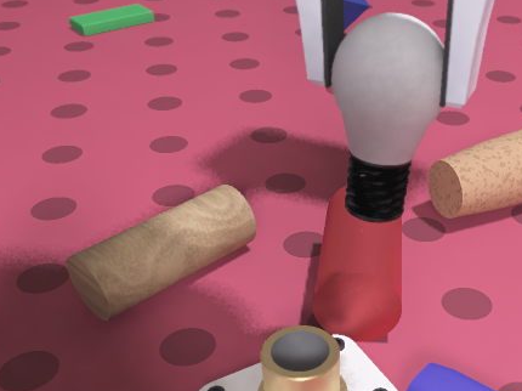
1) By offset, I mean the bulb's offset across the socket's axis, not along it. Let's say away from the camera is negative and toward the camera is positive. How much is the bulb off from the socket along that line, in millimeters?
-14 mm
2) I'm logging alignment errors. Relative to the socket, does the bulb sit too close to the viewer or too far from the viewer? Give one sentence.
It sits too far from the viewer.
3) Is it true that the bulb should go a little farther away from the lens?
No
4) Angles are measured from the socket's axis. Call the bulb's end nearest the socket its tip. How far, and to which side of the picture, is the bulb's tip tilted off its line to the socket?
5° to the left
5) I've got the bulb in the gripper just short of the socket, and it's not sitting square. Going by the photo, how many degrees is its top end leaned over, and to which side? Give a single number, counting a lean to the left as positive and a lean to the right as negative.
-5°
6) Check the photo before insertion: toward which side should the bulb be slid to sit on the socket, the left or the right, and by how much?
The left, 18 mm
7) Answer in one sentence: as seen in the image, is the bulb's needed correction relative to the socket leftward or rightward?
Its needed correction is leftward.
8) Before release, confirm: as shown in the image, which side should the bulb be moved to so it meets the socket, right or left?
Left
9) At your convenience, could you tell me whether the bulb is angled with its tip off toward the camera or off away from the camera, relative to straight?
Toward
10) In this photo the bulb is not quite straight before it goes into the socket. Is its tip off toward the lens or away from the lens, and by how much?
Toward the lens, 3°
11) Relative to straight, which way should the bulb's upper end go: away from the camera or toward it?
Its upper end should go toward the camera.
